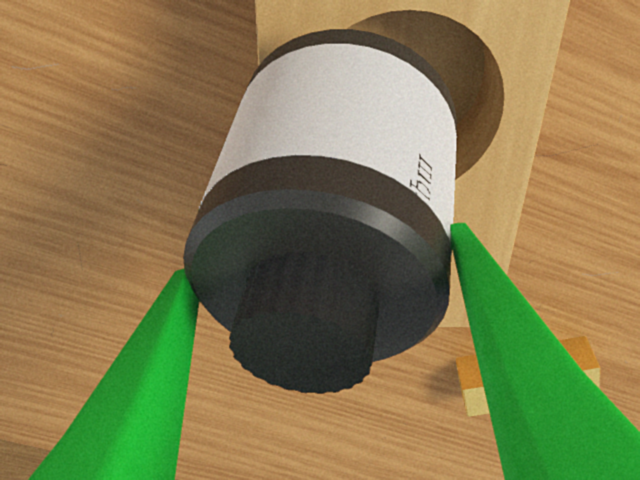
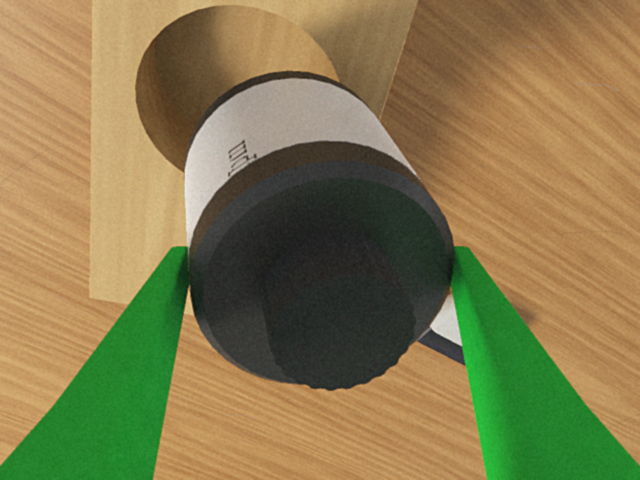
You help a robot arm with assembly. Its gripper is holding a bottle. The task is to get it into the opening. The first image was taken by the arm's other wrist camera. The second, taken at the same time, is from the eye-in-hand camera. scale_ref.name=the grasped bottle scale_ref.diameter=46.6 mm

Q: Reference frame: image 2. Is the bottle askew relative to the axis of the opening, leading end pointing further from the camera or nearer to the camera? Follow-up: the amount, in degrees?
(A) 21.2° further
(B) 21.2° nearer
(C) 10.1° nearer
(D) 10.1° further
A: D

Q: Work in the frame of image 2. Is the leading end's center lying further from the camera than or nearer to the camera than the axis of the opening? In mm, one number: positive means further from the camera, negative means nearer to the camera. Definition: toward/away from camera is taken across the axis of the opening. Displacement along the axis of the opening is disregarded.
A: 5.4

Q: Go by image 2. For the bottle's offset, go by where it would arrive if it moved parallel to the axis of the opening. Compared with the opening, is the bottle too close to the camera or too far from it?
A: Too far

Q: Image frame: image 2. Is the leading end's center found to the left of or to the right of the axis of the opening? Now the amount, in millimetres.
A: 13.1 mm right

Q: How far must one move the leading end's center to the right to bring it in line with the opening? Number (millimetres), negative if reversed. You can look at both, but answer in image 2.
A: -13.1

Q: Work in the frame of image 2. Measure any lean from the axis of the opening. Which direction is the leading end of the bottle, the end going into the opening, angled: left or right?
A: left
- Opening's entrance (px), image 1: (400, 112)
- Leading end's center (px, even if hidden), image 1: (349, 119)
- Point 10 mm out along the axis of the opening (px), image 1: (405, 132)
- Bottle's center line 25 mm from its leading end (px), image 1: (333, 197)
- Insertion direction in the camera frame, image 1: [-0.02, -0.61, 0.80]
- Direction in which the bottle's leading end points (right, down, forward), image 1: [0.16, -0.73, 0.67]
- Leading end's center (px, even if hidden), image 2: (286, 166)
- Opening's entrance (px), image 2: (239, 107)
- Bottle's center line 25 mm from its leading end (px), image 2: (304, 219)
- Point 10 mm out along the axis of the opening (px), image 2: (234, 128)
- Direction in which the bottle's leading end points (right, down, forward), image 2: [-0.19, -0.51, 0.84]
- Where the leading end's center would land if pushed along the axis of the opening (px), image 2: (289, 136)
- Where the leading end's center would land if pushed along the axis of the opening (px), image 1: (346, 93)

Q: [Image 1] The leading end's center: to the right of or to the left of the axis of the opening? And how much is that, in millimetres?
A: 11.9 mm left

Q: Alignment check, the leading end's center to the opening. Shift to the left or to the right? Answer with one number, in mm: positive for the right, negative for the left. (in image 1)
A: 11.9
